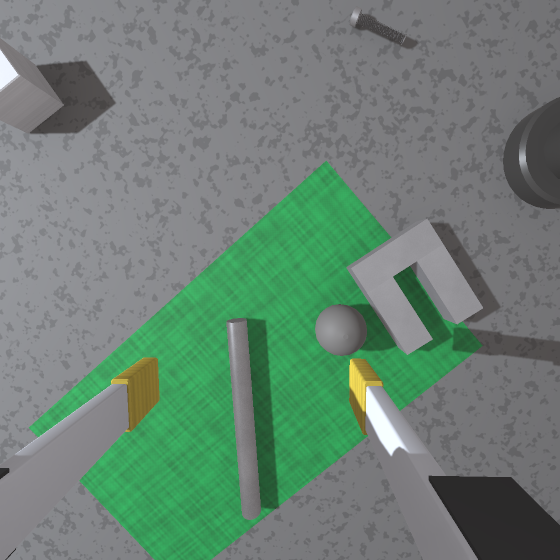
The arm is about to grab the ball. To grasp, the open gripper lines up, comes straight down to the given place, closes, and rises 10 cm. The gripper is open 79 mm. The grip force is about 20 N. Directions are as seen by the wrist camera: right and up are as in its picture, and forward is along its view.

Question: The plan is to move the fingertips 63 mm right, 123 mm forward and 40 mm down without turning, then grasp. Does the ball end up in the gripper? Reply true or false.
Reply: false

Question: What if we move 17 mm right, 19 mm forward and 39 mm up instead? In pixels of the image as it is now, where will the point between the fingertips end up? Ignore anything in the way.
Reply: (292, 285)

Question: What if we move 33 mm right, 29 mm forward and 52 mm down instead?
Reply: (321, 460)
